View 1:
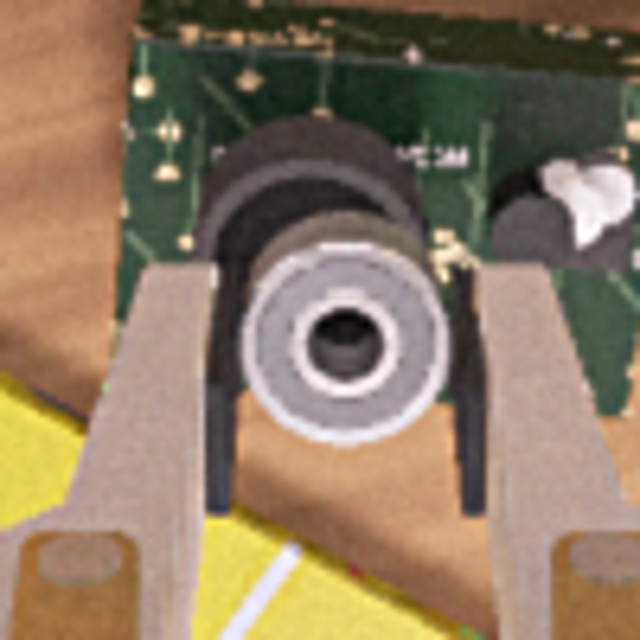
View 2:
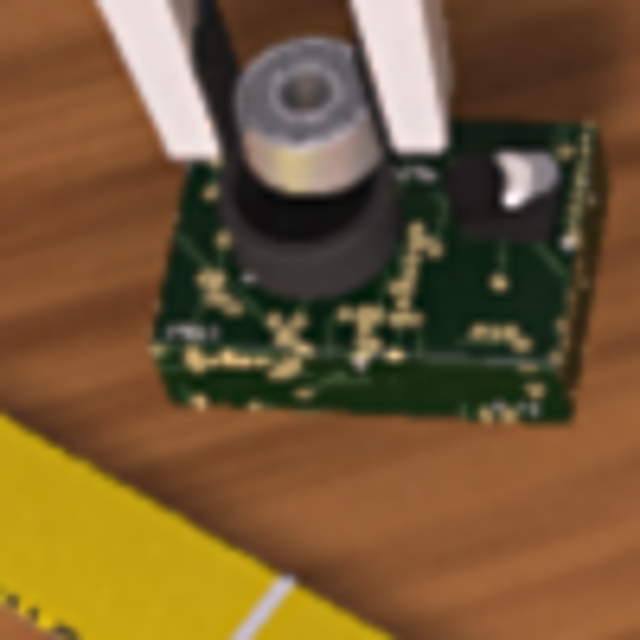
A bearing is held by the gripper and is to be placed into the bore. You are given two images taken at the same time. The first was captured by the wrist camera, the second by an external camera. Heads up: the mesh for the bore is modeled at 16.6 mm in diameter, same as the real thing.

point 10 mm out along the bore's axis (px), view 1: (307, 323)
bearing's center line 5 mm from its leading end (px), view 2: (310, 108)
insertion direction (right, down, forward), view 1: [0.00, -0.28, 0.96]
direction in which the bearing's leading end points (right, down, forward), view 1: [0.00, -0.17, 0.99]
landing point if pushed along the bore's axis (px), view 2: (330, 178)
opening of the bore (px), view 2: (303, 182)
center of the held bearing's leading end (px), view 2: (317, 137)
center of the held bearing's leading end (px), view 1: (345, 309)
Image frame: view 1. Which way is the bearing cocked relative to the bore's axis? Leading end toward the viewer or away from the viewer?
away
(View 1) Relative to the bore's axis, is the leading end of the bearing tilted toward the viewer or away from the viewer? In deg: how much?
away, 7°
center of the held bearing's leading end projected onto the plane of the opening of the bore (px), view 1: (345, 262)
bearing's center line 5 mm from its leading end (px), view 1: (345, 331)
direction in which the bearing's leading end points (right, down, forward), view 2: [0.08, 0.61, 0.79]
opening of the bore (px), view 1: (309, 267)
